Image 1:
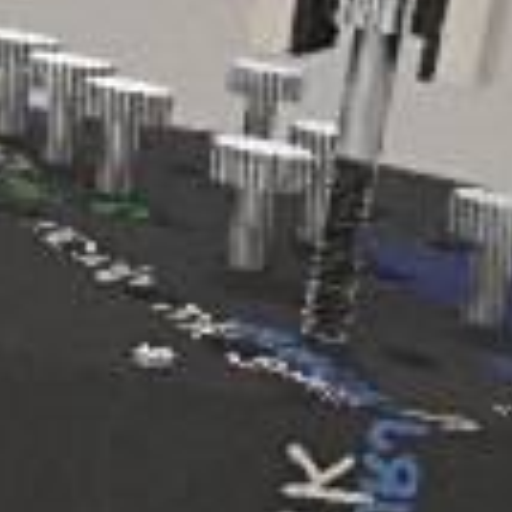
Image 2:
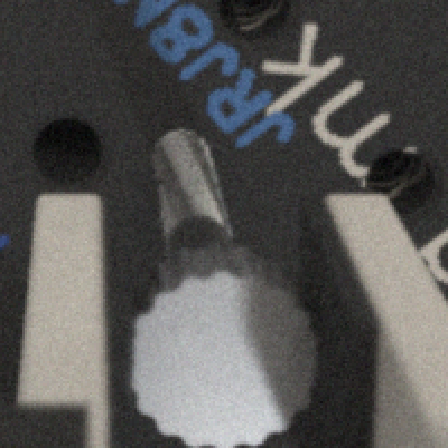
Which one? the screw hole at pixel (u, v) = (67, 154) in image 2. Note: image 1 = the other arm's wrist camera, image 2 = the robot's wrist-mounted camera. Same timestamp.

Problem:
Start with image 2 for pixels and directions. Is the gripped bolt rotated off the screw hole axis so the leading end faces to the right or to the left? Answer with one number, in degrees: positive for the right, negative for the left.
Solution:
0
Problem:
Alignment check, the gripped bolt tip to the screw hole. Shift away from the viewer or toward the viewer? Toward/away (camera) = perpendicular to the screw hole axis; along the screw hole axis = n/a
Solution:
toward
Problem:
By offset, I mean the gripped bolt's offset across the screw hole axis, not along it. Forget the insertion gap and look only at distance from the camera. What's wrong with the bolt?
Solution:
Too far from the camera.
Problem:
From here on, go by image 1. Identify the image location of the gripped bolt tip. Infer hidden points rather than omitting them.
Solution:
(323,336)
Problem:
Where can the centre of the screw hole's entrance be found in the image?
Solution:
(415,358)
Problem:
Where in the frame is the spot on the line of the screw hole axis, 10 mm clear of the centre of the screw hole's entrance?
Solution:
(430,279)
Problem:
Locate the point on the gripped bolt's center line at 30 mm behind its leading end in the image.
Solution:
(367,95)
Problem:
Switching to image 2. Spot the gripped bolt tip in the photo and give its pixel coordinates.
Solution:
(181,155)
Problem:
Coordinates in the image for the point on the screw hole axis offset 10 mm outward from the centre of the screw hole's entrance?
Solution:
(65,189)
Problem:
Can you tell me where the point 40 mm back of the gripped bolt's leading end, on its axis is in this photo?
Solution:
(219,341)
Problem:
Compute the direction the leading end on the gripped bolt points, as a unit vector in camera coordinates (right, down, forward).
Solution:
[-0.01, -0.21, 0.98]
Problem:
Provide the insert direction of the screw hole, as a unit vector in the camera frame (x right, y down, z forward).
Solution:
[0.00, -0.20, 0.98]
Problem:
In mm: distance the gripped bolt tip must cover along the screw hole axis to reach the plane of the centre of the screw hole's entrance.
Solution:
0.2 mm
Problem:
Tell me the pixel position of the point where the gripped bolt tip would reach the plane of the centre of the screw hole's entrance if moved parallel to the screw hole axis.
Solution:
(181,155)
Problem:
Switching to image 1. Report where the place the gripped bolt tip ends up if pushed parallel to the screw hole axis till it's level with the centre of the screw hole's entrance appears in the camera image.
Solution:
(323,338)
